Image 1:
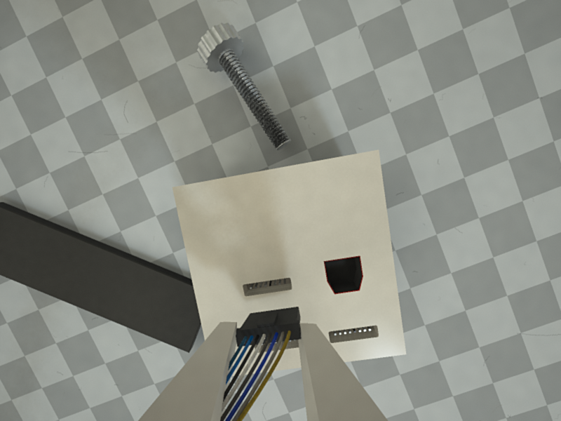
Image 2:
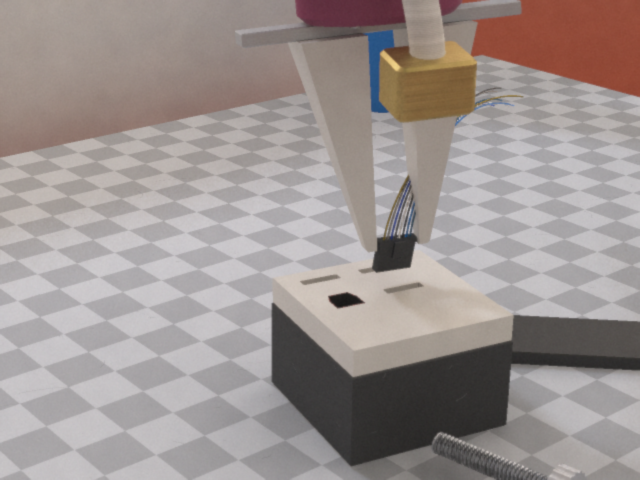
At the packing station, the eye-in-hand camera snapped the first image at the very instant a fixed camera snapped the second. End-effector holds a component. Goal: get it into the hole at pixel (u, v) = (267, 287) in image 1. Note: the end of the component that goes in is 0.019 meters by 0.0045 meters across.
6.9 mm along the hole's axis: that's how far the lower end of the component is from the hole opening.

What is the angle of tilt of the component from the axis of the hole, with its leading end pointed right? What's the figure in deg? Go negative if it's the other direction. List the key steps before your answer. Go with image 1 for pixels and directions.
Leading end at [274, 315]
10 mm back along its center line: [270, 326]
If it were straight, that would be at [273, 331]
The difference has a component of 3.1 px left
At about 2.98 px/mm, that's 3.1 / 2.98 = 1.0 mm
Its rear end leans asin(1.0 / 10) = 6° that way, so its leading end points right
So: 6

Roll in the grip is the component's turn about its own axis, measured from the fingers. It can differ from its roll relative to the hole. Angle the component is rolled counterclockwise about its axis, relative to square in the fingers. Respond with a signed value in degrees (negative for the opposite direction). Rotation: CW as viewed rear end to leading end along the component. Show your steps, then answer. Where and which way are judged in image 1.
Across its leading end, its midline runs from [250, 318] to [299, 312]
Square in the fingers, that would run from [250, 313] to [300, 317]
So it's rolled about 12° counterclockwise
So: 12

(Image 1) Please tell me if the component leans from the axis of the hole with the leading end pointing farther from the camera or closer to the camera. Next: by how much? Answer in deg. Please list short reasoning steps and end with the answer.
If it were straight, the component would be seen about 29° from end-on
It's seen about 22° from end-on
Its rear end leans 29 - 22 = 7° closer to the camera, so its leading end points farther from the camera
So: farther, 7°

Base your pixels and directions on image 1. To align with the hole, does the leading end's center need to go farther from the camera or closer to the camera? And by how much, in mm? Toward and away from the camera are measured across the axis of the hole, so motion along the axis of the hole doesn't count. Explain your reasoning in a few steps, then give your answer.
Image 1: leading end at [274, 315], hole at [267, 287]
Image 2: leading end at [391, 268], hole at [403, 287]
Let g be the gap along the axis, d the offset away from image 1's camera, and s the offset to the right in image 1
s ≈ 4.7 mm
In image 1 it looks 9.4 mm out along the axis: 0.4 g + 0.92 d - 0.05 s = 9.4
In image 2 it looks 8.9 mm out along the axis: 0.91 g + 0.41 d - 0.09 s = 8.9
Solving: g = 6.9 mm, d = 7.5 mm
So: closer, 7.5 mm

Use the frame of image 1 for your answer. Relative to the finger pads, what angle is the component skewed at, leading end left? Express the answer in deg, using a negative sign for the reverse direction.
-9

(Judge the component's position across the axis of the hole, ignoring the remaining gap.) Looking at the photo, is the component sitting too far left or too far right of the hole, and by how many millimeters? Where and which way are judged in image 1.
Too far right, 4.7 mm

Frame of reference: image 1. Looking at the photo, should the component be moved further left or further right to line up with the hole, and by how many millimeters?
Further left, 4.7 mm
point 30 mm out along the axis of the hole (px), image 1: [257, 330]
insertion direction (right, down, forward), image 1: [0.05, -0.10, 0.99]
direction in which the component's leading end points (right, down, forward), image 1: [0.13, 0.05, 0.99]
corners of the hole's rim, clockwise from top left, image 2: [382, 289], [418, 282], [424, 286], [387, 293]
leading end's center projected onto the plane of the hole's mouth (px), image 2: [390, 281]
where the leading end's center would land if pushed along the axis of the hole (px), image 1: [275, 306]

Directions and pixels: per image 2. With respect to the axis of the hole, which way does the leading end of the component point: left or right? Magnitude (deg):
left, 7°
